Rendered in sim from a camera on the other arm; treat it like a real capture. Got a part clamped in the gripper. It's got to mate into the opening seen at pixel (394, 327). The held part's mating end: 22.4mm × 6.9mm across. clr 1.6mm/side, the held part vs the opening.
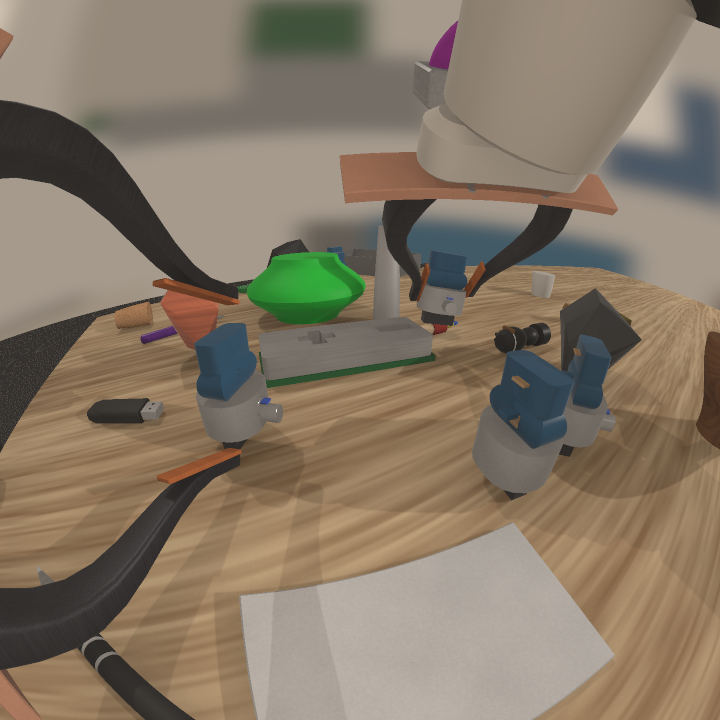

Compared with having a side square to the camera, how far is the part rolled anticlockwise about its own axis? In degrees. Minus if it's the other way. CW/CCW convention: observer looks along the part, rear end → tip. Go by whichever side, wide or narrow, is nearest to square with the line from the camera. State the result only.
20
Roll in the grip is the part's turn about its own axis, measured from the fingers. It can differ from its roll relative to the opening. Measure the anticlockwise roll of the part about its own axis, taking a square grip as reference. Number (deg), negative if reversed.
0
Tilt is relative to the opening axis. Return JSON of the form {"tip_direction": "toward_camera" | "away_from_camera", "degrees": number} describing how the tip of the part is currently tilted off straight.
{"tip_direction": "toward_camera", "degrees": 4}
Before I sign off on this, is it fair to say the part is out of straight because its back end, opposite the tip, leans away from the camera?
Yes
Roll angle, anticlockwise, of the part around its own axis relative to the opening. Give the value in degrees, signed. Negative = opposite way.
-15
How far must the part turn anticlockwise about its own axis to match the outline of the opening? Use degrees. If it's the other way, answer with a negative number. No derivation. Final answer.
15
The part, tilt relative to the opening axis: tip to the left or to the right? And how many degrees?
Left, 6°
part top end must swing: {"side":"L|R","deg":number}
{"side":"L","deg":6}
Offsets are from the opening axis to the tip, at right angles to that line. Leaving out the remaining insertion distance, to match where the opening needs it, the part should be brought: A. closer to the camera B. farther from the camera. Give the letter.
A
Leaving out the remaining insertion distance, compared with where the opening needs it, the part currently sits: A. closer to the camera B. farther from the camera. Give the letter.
B
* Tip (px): (436, 323)
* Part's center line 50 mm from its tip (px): (448, 253)
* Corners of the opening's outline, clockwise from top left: (374, 327), (407, 323), (414, 328), (380, 331)
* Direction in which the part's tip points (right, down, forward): [-0.11, 0.91, 0.39]
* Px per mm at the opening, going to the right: 1.5
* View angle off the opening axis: 71°
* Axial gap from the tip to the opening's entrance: 1.8 mm
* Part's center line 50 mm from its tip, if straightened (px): (441, 252)
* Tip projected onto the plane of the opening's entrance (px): (436, 325)
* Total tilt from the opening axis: 7°
